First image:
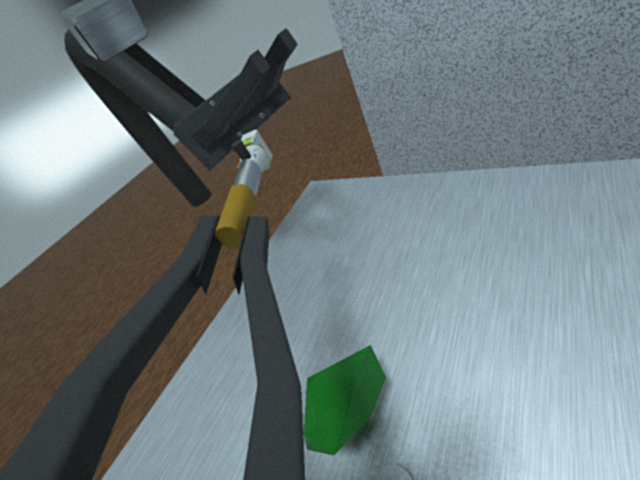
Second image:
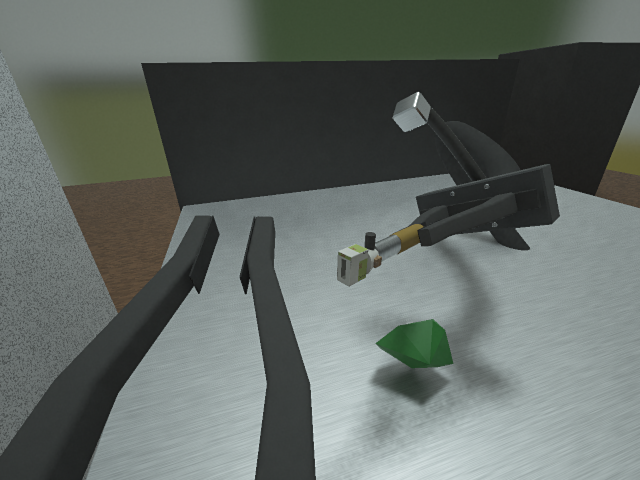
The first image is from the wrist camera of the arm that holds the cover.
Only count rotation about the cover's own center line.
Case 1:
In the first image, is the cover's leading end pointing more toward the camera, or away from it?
Away
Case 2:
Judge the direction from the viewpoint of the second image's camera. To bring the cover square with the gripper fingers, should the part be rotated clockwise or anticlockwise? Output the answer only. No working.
Anticlockwise
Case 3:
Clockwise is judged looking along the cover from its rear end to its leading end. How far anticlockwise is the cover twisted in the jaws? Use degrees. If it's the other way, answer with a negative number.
24
